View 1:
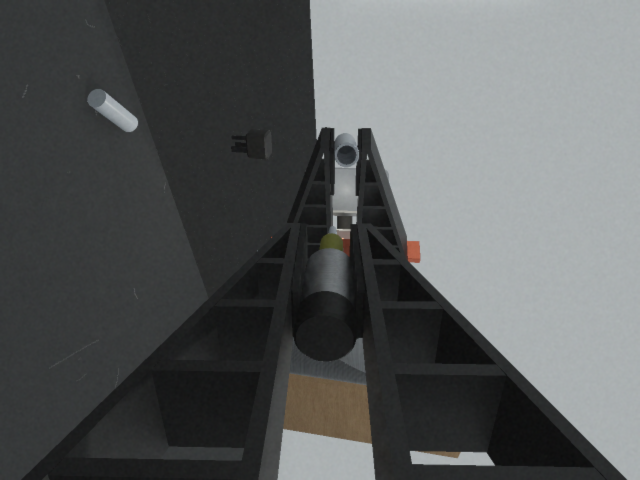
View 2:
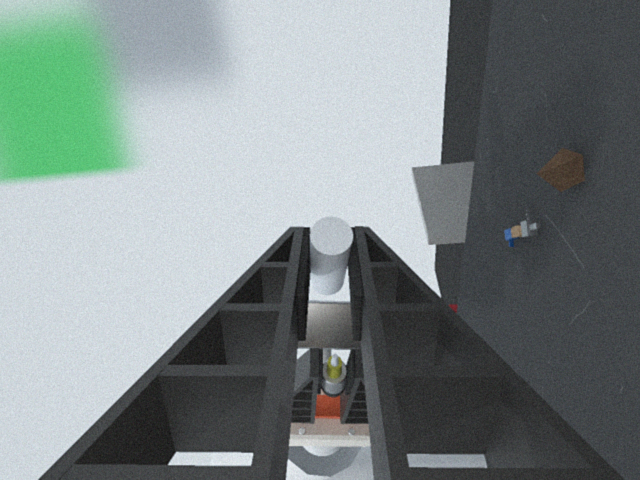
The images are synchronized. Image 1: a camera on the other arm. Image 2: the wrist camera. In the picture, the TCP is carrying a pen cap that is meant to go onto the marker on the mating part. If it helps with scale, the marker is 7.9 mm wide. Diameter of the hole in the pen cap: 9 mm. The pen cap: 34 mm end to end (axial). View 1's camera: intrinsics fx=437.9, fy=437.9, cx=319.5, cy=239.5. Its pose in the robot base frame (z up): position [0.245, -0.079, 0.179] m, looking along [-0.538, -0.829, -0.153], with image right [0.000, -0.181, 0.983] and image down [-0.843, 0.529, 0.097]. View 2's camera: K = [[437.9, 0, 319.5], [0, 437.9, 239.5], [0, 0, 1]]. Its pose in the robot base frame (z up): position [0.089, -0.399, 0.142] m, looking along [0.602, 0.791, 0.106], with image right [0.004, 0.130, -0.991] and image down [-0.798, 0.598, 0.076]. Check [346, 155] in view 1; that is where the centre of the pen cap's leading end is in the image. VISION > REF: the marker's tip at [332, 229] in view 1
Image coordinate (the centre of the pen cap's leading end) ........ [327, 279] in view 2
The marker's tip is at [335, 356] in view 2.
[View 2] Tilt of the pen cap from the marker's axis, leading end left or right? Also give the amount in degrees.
2° left
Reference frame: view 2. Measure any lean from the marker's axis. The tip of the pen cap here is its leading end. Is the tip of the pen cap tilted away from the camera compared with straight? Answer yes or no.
yes
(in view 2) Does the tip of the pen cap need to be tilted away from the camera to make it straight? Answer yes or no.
no
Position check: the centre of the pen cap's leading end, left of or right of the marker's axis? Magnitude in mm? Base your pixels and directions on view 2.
4.5 mm left
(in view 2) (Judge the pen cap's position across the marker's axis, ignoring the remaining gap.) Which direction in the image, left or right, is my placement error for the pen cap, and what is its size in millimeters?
Left, 4.5 mm
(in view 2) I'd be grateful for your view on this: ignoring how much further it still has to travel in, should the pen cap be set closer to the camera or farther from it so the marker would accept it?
closer
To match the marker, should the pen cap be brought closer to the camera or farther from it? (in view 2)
Closer
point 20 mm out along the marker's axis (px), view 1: [334, 206]
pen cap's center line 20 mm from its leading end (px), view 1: [345, 148]
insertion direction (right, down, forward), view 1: [-0.06, 0.45, -0.89]
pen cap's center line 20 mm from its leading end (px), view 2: [329, 256]
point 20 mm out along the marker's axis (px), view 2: [336, 342]
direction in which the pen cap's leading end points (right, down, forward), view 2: [-0.02, 0.43, 0.90]
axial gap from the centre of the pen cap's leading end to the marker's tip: 66.9 mm
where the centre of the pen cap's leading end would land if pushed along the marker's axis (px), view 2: [326, 341]
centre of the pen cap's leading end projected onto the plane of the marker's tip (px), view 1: [345, 211]
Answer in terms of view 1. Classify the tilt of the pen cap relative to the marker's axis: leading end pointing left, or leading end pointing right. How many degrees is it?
1° right
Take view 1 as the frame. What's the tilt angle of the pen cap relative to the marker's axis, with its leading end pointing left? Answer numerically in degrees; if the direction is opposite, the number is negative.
-1
